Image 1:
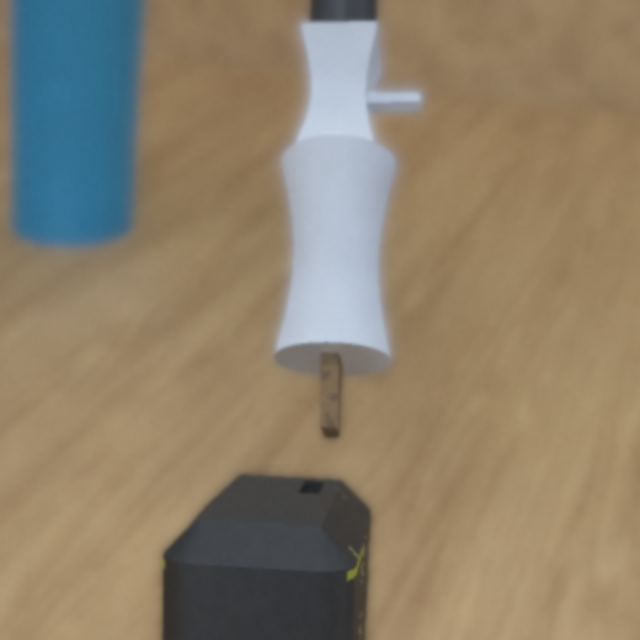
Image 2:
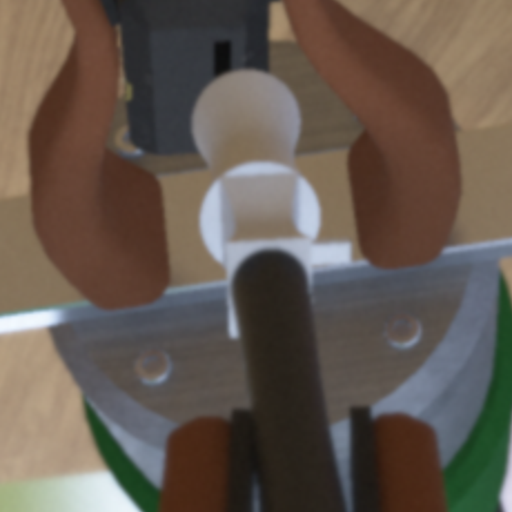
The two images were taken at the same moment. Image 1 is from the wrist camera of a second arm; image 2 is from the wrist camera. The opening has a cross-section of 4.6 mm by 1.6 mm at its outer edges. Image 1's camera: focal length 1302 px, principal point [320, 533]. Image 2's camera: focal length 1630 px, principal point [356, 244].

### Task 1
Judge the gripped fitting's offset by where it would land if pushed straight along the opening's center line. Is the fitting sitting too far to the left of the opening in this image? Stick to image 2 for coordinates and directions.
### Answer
No

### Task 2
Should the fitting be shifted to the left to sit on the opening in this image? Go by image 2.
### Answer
Yes

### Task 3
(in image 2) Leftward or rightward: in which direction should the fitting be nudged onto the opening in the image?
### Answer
Leftward

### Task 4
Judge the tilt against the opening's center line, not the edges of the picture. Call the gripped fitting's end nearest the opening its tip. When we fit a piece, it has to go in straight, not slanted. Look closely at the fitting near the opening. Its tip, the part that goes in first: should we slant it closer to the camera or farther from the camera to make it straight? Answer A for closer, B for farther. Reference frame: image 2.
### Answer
A
